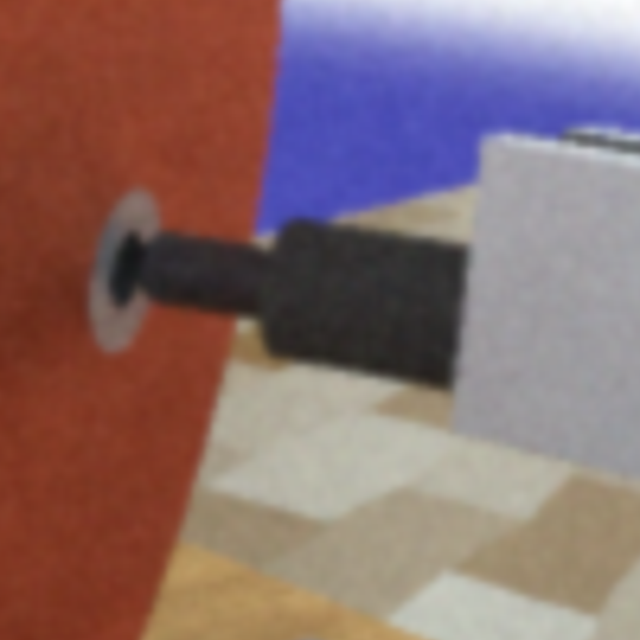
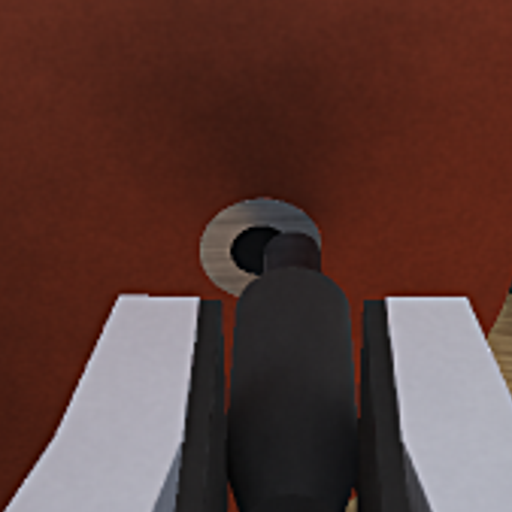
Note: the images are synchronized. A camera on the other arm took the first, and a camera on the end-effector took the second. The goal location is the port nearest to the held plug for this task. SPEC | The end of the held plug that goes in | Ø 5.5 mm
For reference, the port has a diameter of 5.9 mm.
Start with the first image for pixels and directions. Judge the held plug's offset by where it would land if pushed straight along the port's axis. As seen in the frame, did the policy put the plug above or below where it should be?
Above
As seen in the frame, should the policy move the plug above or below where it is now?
Below
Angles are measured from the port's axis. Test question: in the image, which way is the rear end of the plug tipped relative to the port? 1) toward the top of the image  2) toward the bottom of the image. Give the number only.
1
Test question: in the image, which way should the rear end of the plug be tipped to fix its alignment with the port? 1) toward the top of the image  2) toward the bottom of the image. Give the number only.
2
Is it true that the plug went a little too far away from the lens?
Yes
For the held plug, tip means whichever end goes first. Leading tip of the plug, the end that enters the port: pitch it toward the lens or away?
Toward the lens
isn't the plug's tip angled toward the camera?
no
